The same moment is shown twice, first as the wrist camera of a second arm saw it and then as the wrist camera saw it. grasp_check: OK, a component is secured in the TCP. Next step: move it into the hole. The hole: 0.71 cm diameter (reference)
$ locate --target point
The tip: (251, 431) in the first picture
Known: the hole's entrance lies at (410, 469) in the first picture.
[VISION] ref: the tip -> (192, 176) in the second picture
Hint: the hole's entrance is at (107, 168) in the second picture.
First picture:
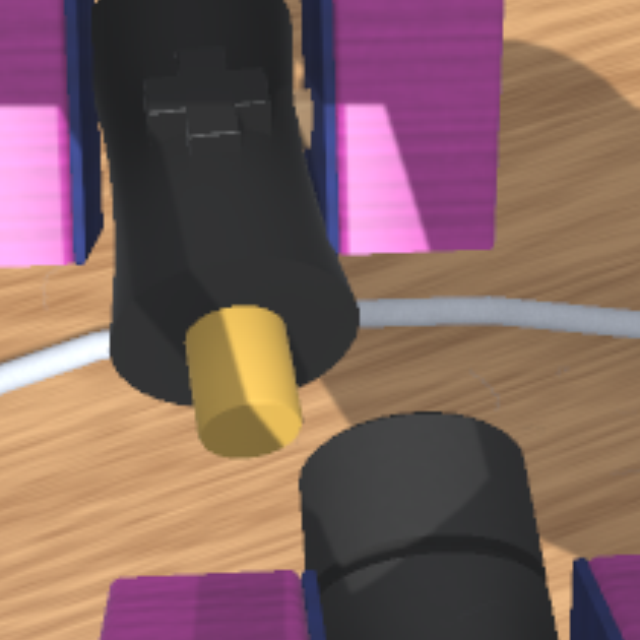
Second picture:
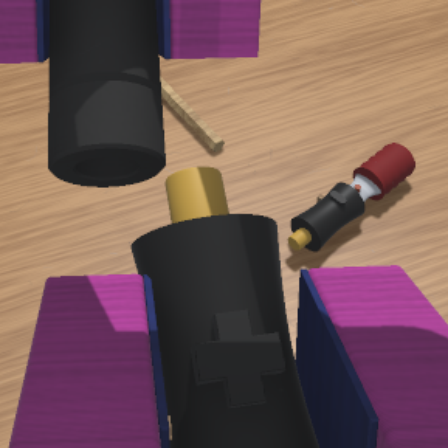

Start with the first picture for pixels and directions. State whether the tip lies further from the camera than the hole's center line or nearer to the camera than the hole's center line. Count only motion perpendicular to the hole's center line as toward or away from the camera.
nearer
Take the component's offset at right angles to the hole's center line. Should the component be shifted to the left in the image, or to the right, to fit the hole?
It should be shifted to the right.
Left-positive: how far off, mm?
9.1 mm
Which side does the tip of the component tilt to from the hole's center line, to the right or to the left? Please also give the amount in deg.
5° right
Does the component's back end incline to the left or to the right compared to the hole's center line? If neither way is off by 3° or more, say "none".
left
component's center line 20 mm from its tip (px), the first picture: (209, 176)
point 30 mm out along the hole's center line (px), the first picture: (362, 103)
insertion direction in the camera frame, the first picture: [0.05, 0.74, -0.67]
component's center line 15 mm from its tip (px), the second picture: (218, 317)
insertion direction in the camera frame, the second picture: [-0.04, -0.88, 0.47]
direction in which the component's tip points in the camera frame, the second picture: [-0.13, -0.87, 0.47]
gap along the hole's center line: 1.9 mm
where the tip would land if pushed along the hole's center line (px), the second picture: (191, 160)
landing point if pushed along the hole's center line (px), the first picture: (252, 459)
